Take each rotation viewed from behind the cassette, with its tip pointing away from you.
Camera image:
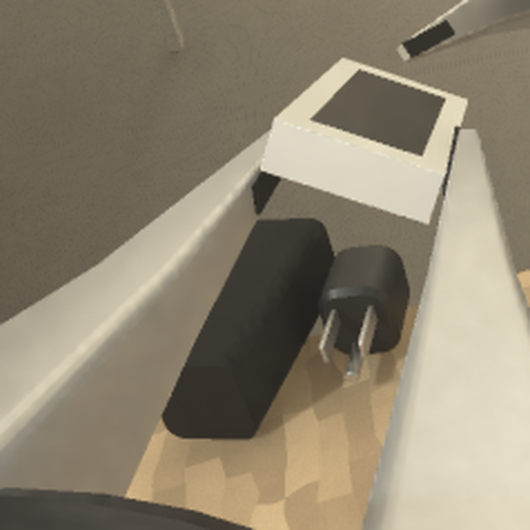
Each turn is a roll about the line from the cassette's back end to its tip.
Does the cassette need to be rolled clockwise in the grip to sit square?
no
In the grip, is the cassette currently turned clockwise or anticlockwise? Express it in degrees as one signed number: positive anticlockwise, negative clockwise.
-19
